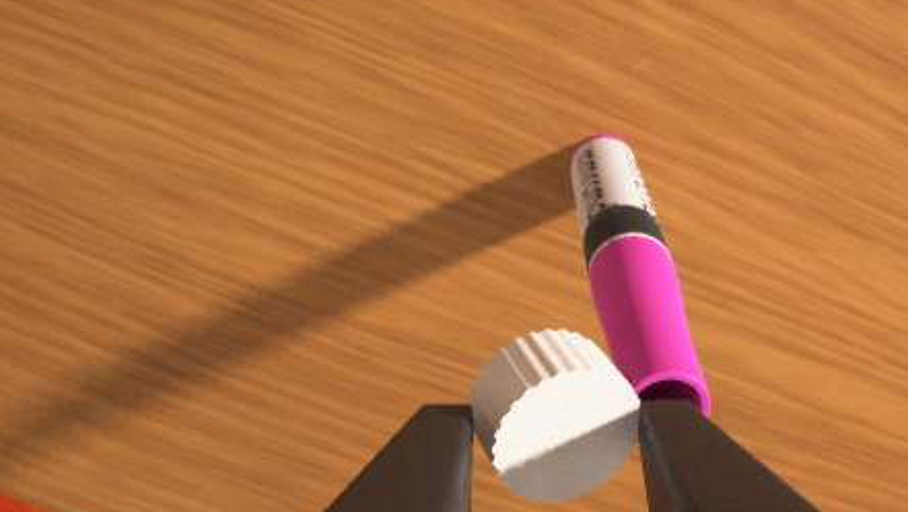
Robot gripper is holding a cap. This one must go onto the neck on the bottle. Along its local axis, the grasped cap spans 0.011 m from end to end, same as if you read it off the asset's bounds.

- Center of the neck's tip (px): (666, 410)
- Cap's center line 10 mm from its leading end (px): (566, 434)
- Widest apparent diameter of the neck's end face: 89 px
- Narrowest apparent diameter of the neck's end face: 72 px
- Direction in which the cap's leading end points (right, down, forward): [-0.39, -0.40, 0.83]
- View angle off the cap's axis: 38°
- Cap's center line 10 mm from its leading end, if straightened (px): (542, 436)
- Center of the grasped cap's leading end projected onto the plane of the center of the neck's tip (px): (538, 360)
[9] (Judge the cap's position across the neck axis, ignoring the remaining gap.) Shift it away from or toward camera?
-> Away
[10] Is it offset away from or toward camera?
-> Toward
